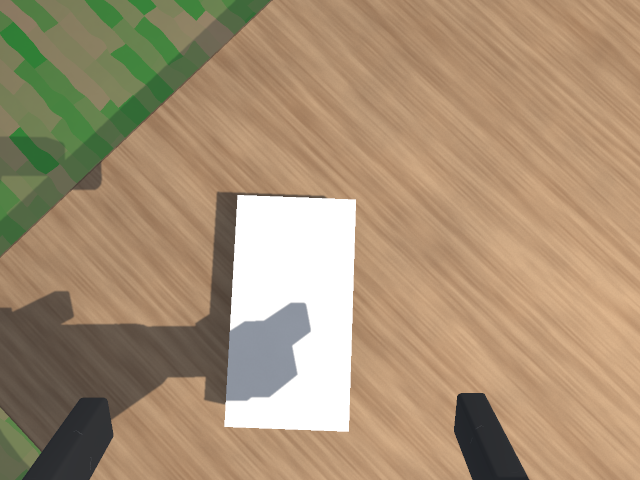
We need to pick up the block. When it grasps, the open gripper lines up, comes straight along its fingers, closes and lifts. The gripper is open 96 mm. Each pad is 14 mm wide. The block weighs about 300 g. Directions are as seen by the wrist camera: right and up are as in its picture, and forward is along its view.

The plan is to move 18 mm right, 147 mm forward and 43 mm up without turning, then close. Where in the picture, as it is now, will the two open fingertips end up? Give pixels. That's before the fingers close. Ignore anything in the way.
(250, 250) and (416, 248)

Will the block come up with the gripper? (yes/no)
no
